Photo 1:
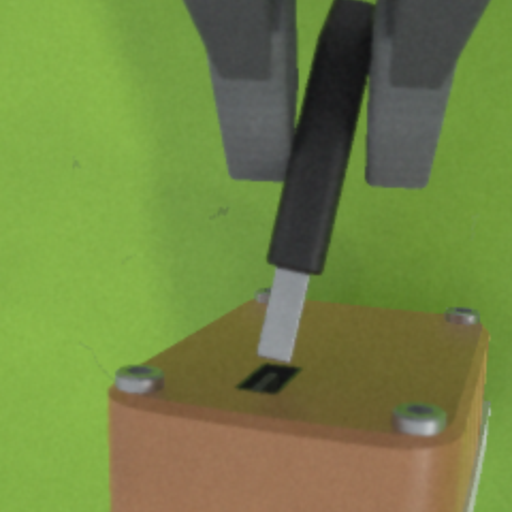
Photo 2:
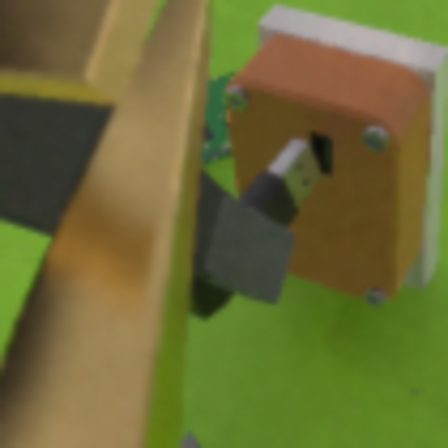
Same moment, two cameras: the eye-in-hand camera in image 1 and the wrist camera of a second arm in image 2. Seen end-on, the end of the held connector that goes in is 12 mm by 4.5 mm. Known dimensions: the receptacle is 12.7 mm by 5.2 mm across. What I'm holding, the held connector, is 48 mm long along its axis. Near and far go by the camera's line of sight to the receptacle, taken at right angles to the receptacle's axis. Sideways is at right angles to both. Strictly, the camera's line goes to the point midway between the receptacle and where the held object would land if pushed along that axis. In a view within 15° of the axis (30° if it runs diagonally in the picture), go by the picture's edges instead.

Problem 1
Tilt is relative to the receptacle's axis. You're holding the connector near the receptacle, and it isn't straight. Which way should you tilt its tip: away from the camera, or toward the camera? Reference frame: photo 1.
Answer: away
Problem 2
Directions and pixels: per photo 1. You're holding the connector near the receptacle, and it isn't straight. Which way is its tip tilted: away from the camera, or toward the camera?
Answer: toward
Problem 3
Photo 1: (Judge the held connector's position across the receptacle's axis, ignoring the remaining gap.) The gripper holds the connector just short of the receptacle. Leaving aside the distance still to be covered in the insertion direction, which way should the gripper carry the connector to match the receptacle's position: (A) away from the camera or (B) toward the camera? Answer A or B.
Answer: A
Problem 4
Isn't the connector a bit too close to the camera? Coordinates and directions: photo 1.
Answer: Yes
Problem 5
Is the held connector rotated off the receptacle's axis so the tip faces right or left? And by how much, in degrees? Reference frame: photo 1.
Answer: 10° left
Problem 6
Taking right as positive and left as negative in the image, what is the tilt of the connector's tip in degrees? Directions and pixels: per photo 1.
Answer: -10°
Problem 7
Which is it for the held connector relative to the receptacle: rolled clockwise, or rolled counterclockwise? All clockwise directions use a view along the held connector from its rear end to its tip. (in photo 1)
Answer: counterclockwise
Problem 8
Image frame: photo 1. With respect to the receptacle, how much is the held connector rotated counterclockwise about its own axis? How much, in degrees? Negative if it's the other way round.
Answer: 13
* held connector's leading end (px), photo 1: (275, 353)
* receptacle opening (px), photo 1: (270, 378)
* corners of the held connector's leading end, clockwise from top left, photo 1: (262, 343), (293, 350), (290, 364), (256, 356)
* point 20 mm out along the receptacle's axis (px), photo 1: (276, 236)
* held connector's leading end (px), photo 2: (308, 157)
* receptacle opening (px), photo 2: (321, 154)
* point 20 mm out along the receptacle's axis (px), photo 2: (284, 206)
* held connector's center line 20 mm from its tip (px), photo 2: (261, 215)
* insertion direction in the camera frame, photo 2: [0.41, -0.56, 0.73]
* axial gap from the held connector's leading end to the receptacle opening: 4.4 mm
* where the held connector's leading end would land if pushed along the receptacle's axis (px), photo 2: (316, 145)
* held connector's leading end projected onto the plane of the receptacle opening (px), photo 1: (274, 384)
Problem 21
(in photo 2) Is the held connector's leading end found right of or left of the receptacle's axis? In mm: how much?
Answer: 2.2 mm left
